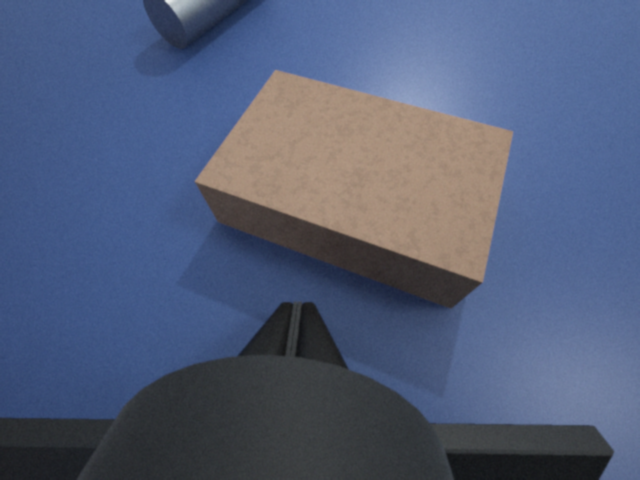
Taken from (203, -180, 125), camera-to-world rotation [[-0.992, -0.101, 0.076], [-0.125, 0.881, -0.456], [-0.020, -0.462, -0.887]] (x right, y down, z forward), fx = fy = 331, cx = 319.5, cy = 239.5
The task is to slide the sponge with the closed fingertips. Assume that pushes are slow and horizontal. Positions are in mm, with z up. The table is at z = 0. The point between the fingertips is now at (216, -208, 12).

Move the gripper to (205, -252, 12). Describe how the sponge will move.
It slides along with almost no turn.
